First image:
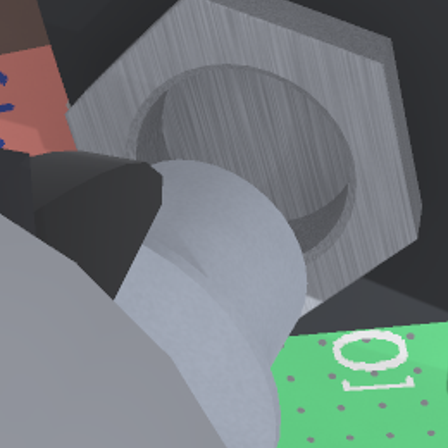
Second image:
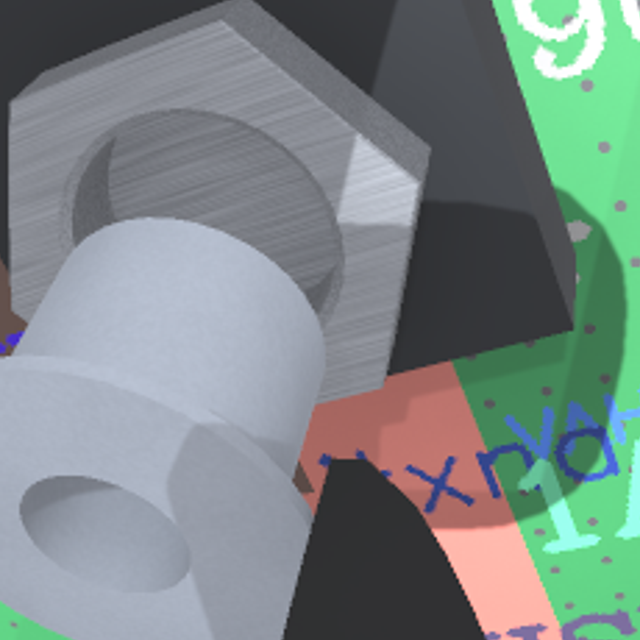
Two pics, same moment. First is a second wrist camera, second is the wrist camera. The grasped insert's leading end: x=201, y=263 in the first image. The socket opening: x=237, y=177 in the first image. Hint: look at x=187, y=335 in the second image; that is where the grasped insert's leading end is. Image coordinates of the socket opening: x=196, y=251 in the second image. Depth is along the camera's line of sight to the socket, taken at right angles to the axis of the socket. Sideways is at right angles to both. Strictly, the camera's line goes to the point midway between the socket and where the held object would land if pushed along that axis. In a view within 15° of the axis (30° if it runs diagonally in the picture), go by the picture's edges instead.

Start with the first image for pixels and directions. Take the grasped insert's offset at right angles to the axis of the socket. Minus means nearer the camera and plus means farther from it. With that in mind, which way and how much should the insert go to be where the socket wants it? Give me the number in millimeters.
-4.7 mm
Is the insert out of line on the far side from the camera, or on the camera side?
On the far side from the camera, 4.7 mm.
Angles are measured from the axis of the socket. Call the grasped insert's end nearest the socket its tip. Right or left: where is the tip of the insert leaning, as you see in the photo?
right
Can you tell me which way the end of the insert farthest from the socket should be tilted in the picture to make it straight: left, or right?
Right
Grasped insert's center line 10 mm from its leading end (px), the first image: x=176, y=295
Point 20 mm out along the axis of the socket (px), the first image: x=208, y=236
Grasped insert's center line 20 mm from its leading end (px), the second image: x=139, y=447
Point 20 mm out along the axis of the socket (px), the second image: x=155, y=324
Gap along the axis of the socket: 2.11 cm
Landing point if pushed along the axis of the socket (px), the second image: x=228, y=256
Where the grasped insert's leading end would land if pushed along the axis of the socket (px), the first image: x=232, y=198
